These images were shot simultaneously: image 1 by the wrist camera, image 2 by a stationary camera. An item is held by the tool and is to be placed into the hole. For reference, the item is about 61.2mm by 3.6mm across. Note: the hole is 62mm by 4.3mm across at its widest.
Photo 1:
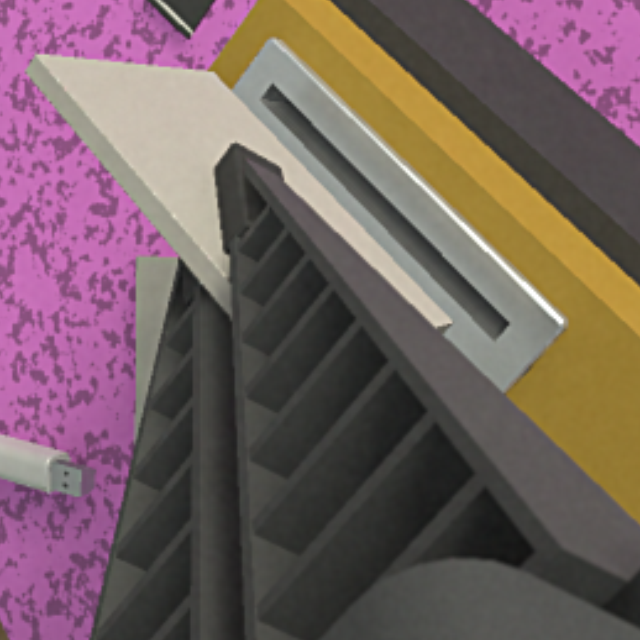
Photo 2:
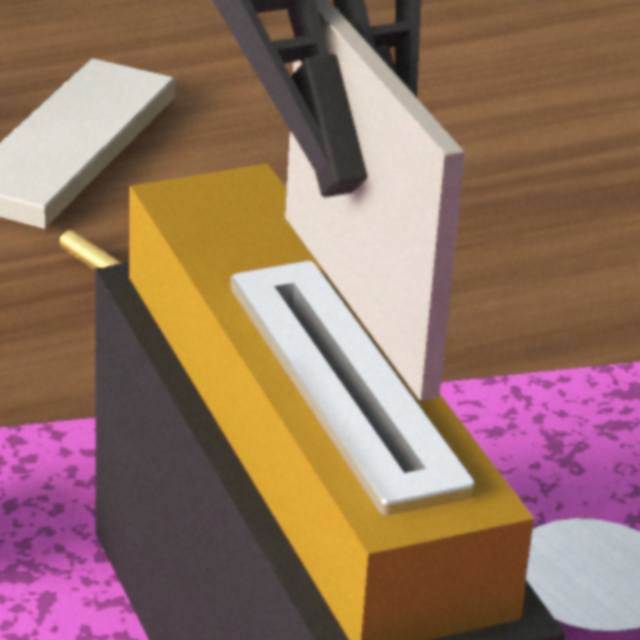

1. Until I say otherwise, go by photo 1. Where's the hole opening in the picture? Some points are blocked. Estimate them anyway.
[375, 203]

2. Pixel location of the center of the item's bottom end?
[318, 195]

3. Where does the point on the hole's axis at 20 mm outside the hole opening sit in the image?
[320, 206]

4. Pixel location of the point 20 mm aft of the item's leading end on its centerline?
[254, 198]

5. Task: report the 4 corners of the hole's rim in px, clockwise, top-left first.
[272, 82], [510, 323], [494, 342], [259, 100]

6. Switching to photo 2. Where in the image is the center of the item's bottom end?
[358, 303]

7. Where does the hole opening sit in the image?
[345, 372]

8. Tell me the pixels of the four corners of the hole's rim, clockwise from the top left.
[273, 285], [294, 282], [427, 469], [404, 473]

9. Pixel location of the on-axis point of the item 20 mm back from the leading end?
[365, 206]

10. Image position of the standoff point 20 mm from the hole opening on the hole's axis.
[352, 280]

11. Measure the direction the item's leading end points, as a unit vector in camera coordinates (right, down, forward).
[-0.01, 0.82, 0.57]

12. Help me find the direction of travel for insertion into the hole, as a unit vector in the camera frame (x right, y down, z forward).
[-0.01, 0.82, 0.57]

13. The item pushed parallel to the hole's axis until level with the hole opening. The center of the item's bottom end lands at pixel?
[352, 380]

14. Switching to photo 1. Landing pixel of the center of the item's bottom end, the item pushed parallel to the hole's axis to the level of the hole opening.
[364, 193]

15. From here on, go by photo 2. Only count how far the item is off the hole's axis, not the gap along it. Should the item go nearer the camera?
No

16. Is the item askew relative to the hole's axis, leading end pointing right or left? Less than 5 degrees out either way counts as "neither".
neither
